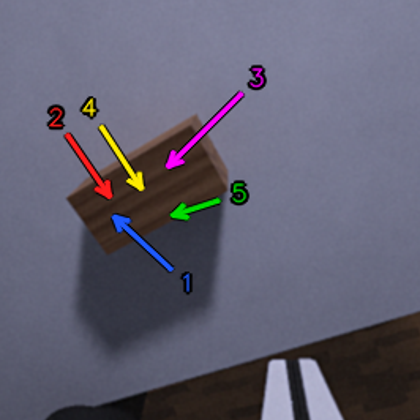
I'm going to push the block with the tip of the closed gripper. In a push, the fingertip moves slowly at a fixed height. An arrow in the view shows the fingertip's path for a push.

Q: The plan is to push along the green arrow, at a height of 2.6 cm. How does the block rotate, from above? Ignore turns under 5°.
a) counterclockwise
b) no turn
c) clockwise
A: b
